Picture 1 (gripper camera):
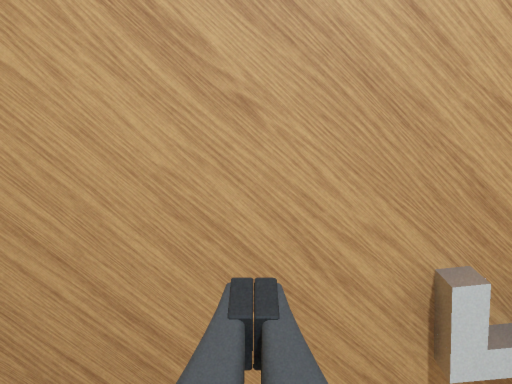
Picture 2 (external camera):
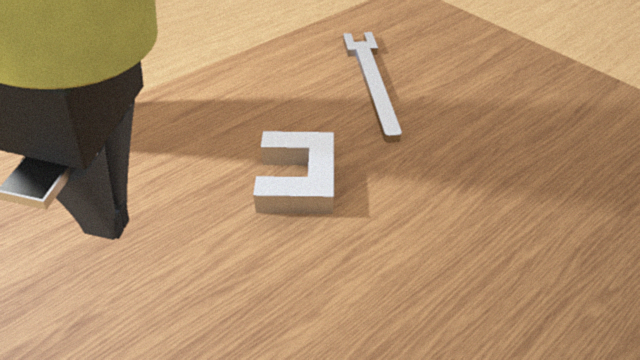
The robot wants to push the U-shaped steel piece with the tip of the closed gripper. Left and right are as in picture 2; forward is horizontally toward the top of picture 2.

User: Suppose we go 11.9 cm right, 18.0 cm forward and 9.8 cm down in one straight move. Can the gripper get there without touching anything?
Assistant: No
